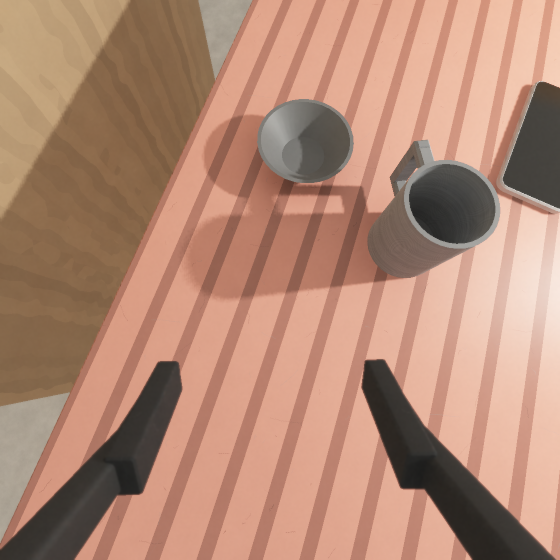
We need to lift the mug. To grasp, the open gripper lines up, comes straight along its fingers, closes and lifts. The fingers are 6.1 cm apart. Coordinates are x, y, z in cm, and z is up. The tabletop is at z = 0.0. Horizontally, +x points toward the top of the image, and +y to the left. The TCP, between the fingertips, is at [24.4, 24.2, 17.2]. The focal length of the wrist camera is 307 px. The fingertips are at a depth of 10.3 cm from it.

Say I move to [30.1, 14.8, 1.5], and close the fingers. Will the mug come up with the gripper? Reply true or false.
false

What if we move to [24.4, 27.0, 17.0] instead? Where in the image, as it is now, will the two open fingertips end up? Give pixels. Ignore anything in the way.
[98, 375] and [280, 373]

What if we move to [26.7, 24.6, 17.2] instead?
[176, 308] and [349, 307]

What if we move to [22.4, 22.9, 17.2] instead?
[219, 441] and [407, 439]

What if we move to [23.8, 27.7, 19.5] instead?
[14, 407] and [255, 404]
